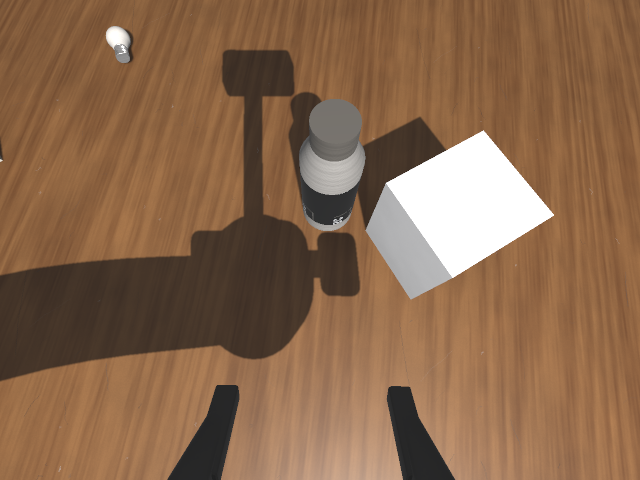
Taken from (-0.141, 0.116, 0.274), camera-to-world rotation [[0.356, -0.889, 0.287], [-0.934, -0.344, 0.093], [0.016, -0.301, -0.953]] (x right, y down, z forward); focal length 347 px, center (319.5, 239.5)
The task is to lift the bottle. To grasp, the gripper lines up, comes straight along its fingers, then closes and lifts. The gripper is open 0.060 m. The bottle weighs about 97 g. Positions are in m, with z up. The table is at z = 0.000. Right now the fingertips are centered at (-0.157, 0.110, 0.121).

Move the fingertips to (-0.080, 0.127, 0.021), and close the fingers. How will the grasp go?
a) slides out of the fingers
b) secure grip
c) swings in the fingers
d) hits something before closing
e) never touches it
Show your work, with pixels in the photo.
Open fingertips: (289, 263) and (369, 264)
Their height above the table: 0.021 m
Way in: clear.
Between the pads: nothing. They close 0.044 m to the side of it.
Answer: e
